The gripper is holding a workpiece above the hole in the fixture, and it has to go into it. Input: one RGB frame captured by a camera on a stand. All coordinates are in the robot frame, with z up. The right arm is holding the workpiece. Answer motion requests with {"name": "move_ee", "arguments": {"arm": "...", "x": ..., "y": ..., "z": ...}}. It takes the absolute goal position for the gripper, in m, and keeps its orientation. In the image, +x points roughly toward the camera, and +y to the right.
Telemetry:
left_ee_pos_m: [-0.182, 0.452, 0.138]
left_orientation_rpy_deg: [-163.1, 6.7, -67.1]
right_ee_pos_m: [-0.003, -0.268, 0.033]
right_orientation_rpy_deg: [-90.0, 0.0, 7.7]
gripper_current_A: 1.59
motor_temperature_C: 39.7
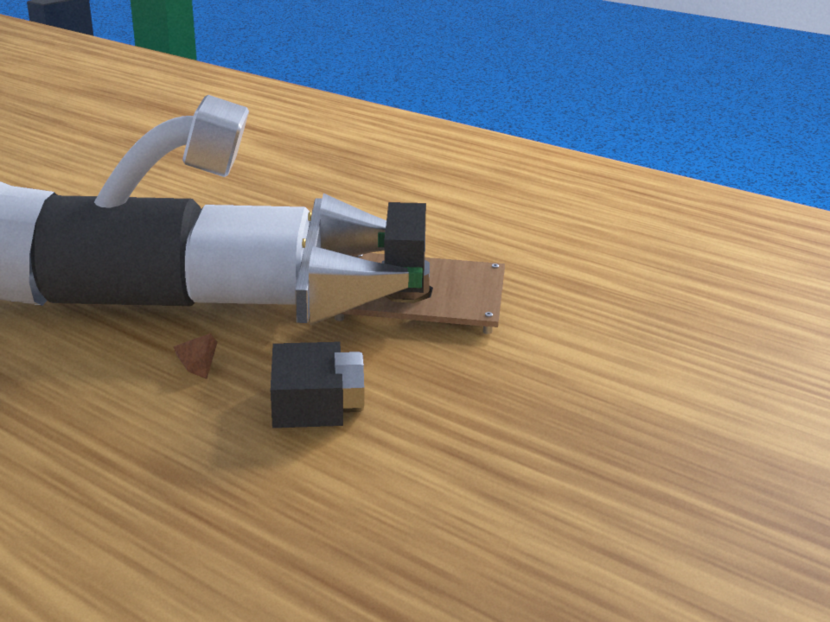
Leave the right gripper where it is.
{"name": "move_ee", "arguments": {"arm": "right", "x": -0.003, "y": -0.268, "z": 0.033}}
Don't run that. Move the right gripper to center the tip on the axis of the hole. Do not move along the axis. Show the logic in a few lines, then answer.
Now at [-0.003, -0.268, 0.033]
Move by [-0.004, 0.000, 0.000]
x: -0.003 - 0.004 = -0.007
y: -0.268 + 0.000 = -0.268
z: 0.033 + 0.000 = 0.033
Final answer: {"name": "move_ee", "arguments": {"arm": "right", "x": -0.007, "y": -0.268, "z": 0.033}}
